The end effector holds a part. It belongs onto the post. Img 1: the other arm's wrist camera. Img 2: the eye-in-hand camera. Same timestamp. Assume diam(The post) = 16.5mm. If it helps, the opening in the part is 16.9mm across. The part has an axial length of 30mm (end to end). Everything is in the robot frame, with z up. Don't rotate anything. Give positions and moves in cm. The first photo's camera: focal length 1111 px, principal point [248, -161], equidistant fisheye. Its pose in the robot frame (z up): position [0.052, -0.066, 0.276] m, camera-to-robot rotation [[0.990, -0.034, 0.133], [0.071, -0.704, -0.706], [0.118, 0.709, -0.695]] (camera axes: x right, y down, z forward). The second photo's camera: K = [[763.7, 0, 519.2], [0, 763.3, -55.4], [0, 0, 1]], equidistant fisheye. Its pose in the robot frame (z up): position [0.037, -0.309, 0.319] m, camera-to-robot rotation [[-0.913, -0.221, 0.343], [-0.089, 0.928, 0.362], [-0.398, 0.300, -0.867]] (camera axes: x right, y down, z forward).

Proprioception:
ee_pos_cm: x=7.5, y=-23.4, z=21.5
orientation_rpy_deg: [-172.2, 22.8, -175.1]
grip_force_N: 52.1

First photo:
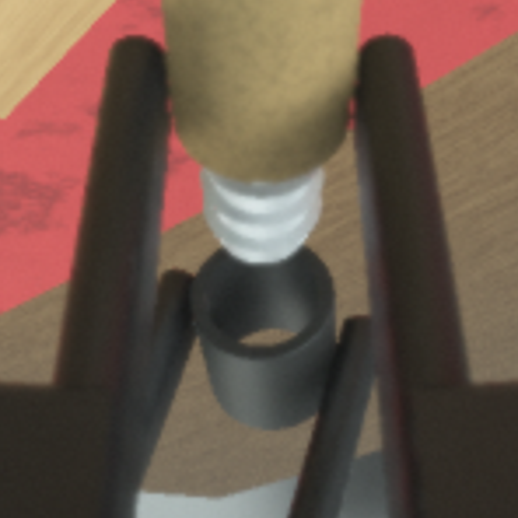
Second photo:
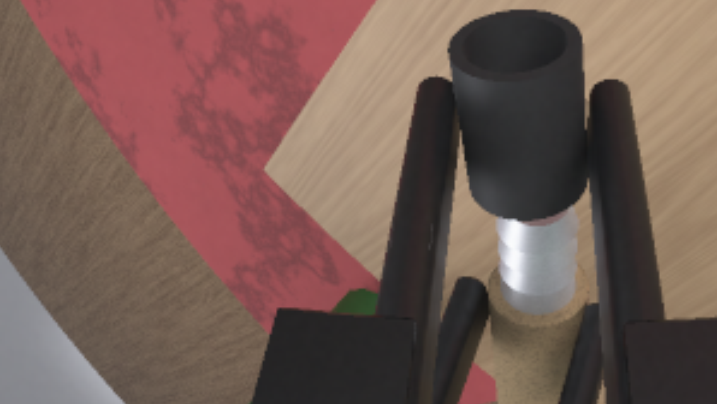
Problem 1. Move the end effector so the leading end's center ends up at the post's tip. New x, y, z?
x=7.5, y=-22.3, z=20.8
